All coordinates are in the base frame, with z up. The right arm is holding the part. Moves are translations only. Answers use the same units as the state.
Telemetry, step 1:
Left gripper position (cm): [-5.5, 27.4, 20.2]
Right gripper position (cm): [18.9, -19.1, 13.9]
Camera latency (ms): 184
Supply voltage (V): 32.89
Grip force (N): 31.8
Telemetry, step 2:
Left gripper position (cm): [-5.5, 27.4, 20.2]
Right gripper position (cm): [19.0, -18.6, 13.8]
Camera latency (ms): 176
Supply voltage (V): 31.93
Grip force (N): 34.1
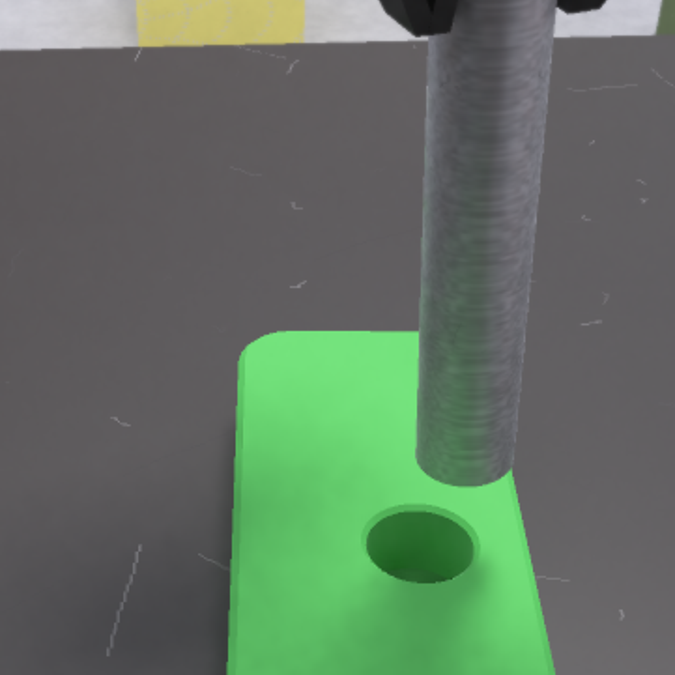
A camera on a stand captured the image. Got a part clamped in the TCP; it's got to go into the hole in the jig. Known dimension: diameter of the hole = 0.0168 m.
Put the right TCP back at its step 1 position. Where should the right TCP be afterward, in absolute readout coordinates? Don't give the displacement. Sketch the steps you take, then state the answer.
Now at [19.0, -18.6, 13.8]
Move by [-0.1, -0.5, 0.1]
x: 19.0 - 0.1 = 18.9
y: -18.6 - 0.5 = -19.1
z: 13.8 + 0.1 = 13.9
So: [18.9, -19.1, 13.9]
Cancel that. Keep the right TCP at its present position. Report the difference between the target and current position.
[0.0, 0.0, 0.0]
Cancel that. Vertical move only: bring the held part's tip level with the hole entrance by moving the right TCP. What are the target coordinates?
[19.0, -18.6, 12.0]
